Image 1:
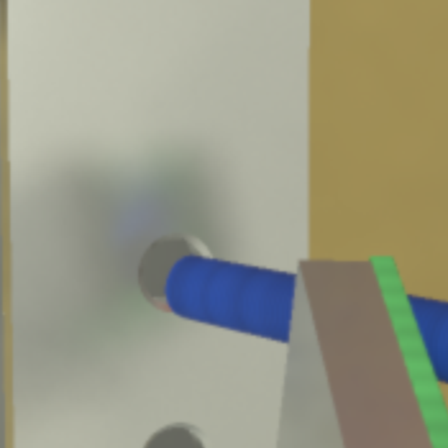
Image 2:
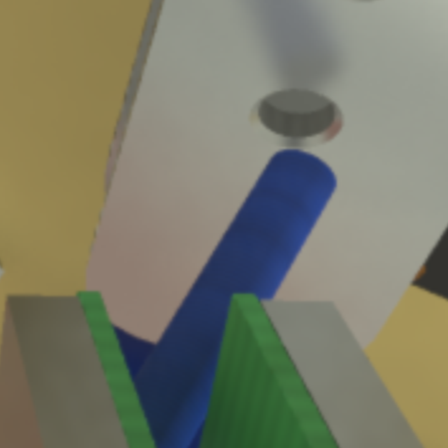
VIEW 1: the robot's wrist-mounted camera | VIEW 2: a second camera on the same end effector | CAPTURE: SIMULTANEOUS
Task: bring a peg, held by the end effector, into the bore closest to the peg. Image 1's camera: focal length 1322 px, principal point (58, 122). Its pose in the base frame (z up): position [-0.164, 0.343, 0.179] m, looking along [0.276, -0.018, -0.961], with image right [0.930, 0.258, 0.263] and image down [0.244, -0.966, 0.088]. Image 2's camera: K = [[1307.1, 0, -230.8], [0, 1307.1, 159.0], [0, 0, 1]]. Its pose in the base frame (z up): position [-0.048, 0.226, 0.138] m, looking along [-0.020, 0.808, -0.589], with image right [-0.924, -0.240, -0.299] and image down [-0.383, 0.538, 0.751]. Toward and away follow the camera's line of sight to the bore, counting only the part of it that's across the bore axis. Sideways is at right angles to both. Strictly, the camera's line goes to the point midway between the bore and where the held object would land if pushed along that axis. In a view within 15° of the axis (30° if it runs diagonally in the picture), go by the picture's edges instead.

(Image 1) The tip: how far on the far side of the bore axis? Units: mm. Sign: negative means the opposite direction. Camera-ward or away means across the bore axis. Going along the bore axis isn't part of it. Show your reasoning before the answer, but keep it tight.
Image 1: tip at (190, 286), bore at (176, 272)
Image 2: tip at (302, 174), bore at (295, 119)
Let g be the gap along the axis, d the offset away from image 1's camera, and s the offset downward in image 1
s ≈ 0.6 mm
In image 1 it looks 2.1 mm out along the axis: 0.4 g + 0.92 d = 2.1
In image 2 it looks 5.8 mm out along the axis: 0.73 g - 0.47 d - 0.49 s = 5.8
Solving: g = 7.7 mm, d = -1.1 mm
Answer: -1.1

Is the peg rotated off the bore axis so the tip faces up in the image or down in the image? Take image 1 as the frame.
Down

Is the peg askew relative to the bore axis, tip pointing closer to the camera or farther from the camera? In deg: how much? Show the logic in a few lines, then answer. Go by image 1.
Tip at (190, 286)
30 mm back along its center line: (393, 330)
If it were straight, that would be at (308, 354)
The difference has a component of 72.6 px farther from the camera
At about 9.55 px/mm, that's 72.6 / 9.55 = 7.6 mm
Its rear end leans asin(7.6 / 30) = 15° that way, so its tip points closer to the camera
Answer: Closer, 15°
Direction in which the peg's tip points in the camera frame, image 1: [-0.56, -0.04, 0.83]
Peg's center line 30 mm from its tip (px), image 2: (178, 383)
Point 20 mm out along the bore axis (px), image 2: (283, 264)
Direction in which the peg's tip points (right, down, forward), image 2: [0.59, -0.66, 0.46]
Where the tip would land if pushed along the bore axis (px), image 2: (306, 121)
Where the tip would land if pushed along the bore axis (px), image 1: (167, 273)
